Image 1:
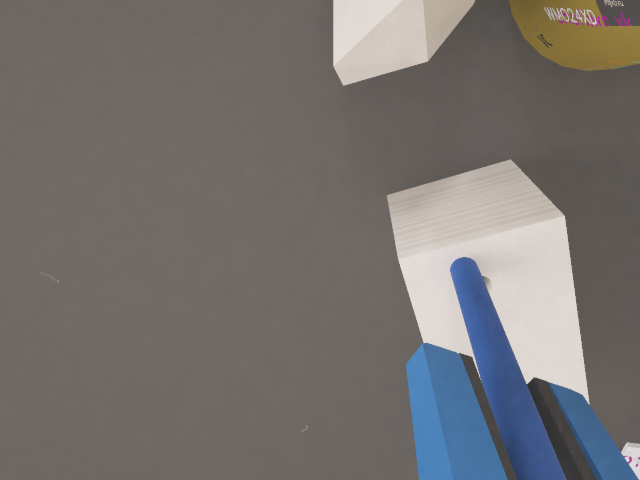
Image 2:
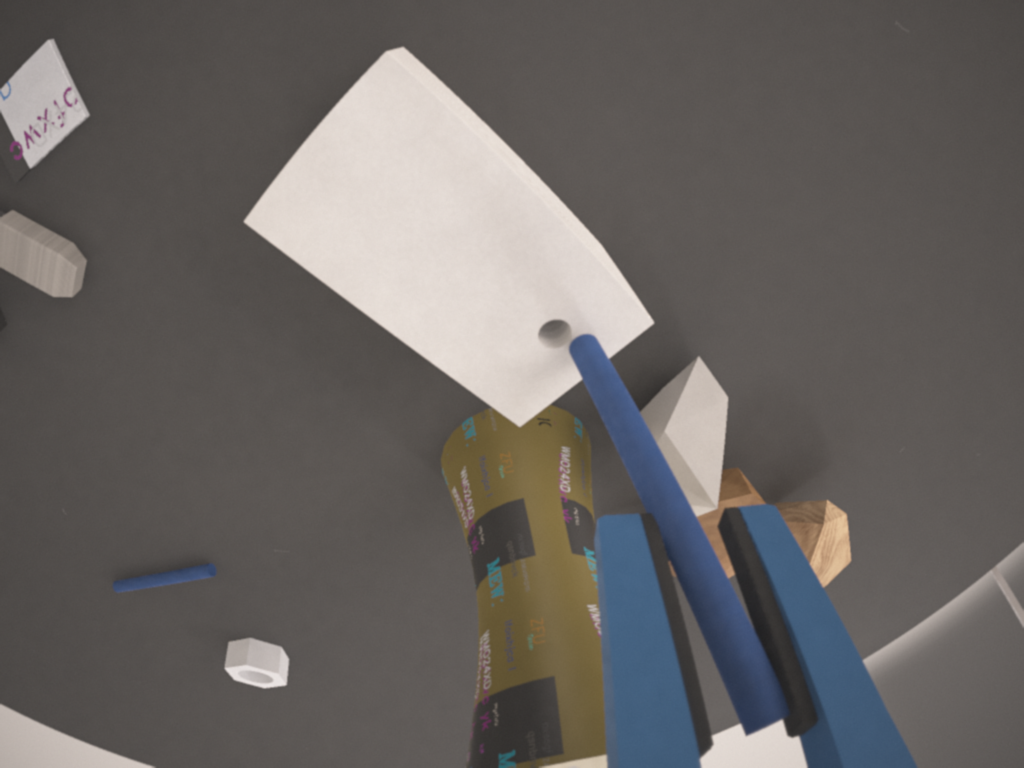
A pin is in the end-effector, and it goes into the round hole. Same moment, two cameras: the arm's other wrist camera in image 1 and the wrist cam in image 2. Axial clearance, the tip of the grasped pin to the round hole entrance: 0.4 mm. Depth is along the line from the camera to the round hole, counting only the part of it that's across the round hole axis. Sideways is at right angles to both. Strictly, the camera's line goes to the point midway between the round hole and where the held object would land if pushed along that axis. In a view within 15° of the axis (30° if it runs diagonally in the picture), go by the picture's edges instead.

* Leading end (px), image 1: (463, 269)
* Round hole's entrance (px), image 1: (478, 288)
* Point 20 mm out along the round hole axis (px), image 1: (503, 345)
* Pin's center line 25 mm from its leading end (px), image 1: (485, 332)
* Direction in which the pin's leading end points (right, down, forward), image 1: [0.12, -0.38, 0.92]
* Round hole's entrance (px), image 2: (555, 334)
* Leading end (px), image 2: (583, 346)
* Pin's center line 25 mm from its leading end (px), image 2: (633, 440)
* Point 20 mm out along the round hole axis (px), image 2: (580, 403)
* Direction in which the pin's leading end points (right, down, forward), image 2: [-0.22, -0.64, 0.74]
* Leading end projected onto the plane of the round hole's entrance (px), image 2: (583, 345)
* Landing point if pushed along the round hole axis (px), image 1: (463, 268)
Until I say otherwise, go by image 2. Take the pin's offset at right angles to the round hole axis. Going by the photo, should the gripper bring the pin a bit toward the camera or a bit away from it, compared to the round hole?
A bit toward the camera, 4.8 mm.
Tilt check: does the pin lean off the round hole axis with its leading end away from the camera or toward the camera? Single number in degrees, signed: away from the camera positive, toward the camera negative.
-4
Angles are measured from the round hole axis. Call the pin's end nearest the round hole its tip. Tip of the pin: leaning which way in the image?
Left
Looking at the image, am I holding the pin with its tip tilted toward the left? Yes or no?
Yes
